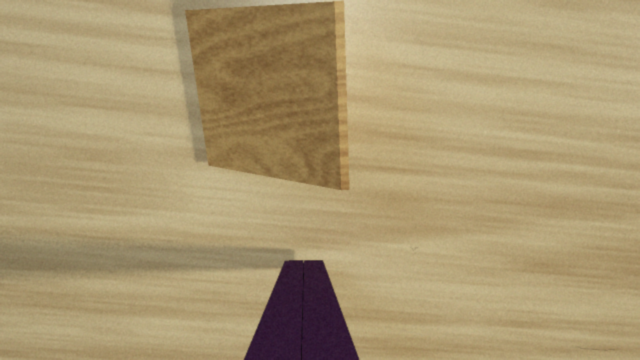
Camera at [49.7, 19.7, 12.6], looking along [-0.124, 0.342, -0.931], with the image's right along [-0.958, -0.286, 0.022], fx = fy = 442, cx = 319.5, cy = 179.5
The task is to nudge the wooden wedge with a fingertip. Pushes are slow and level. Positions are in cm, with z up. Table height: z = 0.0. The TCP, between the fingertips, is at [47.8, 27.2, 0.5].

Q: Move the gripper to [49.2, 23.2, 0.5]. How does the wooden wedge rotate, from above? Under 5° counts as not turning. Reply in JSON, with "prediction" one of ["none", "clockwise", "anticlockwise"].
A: {"prediction": "none"}
